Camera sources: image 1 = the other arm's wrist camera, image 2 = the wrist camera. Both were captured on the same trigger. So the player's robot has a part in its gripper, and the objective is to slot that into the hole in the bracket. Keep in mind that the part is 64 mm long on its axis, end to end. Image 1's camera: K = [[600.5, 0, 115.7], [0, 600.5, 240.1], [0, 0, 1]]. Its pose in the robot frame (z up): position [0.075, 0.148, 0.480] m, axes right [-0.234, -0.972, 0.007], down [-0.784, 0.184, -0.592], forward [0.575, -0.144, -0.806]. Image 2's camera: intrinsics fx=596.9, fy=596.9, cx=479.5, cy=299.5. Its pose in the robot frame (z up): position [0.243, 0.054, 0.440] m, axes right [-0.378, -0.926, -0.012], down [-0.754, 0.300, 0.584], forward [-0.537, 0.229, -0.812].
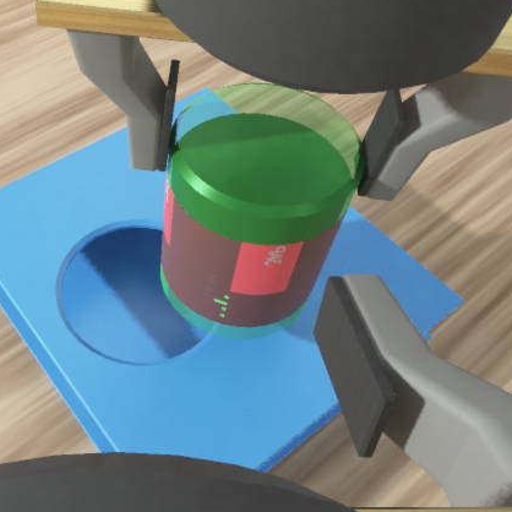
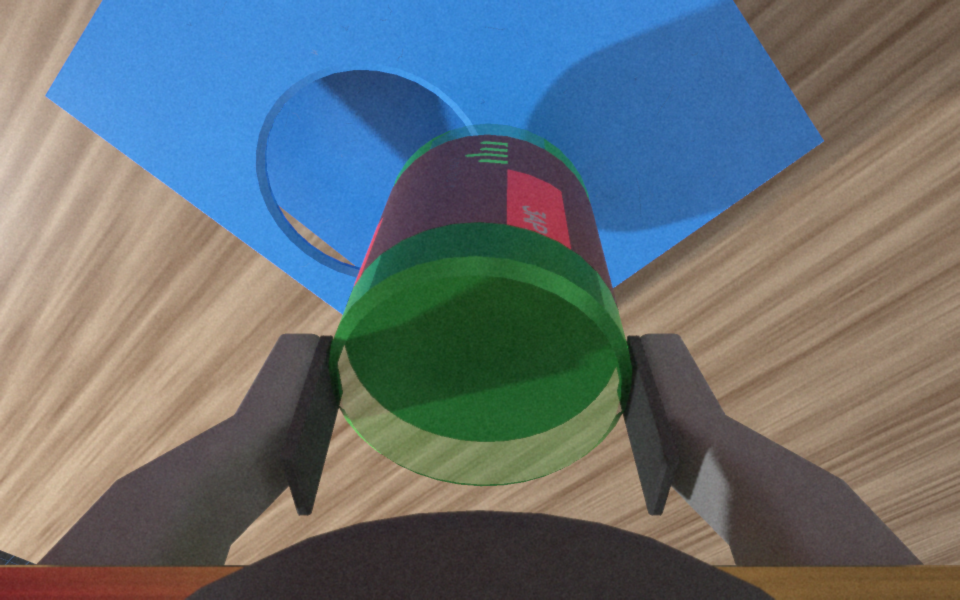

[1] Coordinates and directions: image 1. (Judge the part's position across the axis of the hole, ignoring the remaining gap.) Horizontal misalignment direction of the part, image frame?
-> right

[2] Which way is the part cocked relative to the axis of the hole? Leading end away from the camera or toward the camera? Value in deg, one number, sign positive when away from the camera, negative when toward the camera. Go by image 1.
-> -1

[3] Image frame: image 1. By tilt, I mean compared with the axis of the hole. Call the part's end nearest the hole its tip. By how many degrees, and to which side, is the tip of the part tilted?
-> 2° to the right

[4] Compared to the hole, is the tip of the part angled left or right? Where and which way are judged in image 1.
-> Right.

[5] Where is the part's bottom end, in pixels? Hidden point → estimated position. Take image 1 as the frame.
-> (233, 276)

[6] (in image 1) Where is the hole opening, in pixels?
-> (141, 286)

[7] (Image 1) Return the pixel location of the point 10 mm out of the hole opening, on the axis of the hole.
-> (142, 271)

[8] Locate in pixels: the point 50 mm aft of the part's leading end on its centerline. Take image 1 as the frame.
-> (257, 176)

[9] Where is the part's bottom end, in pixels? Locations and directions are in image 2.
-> (489, 220)

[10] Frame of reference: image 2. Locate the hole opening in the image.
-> (374, 184)

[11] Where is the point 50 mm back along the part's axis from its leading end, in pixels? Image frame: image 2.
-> (481, 342)

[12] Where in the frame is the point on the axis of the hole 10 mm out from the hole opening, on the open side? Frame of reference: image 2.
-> (368, 200)

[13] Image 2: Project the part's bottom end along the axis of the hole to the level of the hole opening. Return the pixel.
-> (489, 190)

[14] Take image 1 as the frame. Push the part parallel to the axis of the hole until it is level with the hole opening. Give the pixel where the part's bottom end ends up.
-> (226, 301)

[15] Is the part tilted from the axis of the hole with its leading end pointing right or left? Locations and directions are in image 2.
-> right

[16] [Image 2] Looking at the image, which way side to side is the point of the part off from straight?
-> Right
